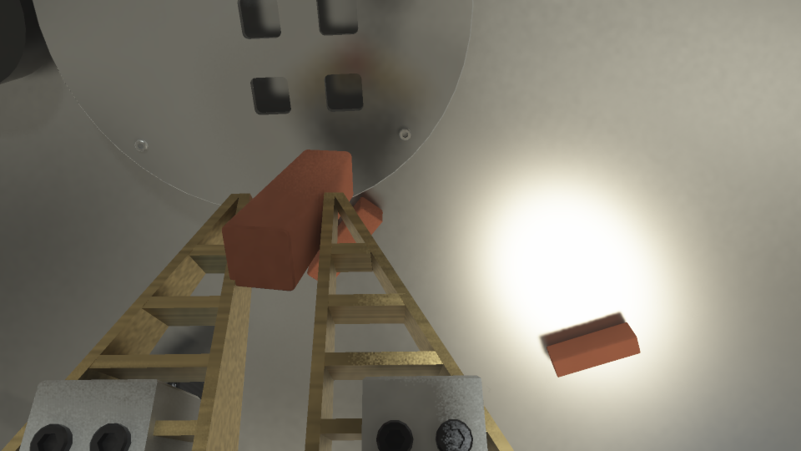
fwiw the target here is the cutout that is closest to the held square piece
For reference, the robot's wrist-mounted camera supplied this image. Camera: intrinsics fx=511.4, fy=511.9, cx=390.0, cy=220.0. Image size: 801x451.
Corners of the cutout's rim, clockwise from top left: (323, 74), (361, 73), (363, 110), (327, 112)
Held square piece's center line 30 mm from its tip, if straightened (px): (310, 235)
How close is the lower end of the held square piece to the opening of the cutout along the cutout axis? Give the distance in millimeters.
Hard to tell when looking along the axis: about 61 to 80 mm. A side view would settle it.
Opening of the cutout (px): (343, 92)
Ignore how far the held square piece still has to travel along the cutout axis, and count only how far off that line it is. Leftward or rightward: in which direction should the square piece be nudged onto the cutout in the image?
Leftward
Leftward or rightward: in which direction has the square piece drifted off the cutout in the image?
Rightward
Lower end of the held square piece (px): (328, 174)
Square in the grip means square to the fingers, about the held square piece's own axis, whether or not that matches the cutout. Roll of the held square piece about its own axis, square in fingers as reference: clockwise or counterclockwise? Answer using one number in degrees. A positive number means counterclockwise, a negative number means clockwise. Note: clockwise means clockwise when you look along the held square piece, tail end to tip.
0
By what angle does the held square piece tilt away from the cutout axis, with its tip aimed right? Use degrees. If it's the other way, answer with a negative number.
10
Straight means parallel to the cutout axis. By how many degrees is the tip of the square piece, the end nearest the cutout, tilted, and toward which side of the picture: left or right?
10° to the right
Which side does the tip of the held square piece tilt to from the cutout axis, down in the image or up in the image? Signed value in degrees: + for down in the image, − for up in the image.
1
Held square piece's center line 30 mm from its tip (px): (280, 232)
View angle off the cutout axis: 13°
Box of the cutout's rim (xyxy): [323, 73, 363, 112]
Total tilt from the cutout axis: 10°
